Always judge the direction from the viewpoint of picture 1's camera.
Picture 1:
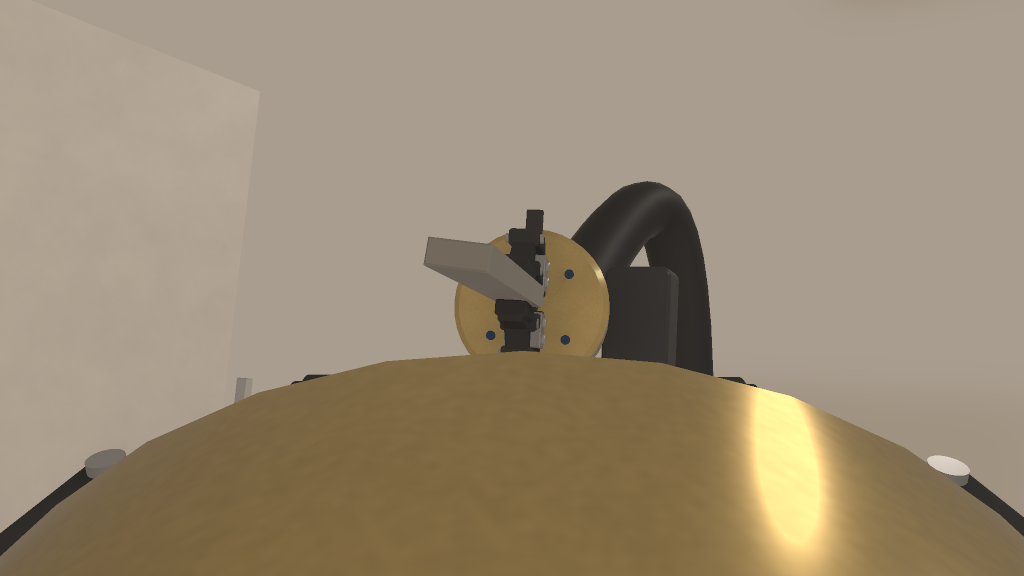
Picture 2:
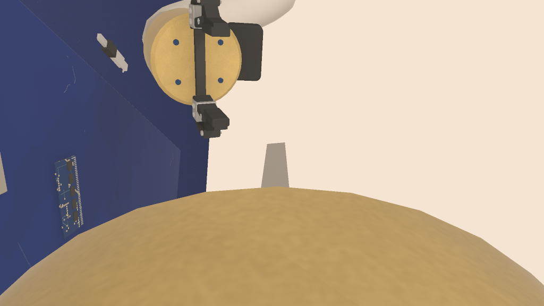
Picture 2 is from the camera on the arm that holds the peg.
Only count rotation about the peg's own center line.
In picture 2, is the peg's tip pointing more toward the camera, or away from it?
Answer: away
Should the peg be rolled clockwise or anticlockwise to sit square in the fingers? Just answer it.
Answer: anticlockwise
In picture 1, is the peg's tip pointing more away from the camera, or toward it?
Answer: toward
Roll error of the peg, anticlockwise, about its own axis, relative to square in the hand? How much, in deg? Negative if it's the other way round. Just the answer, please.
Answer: -5
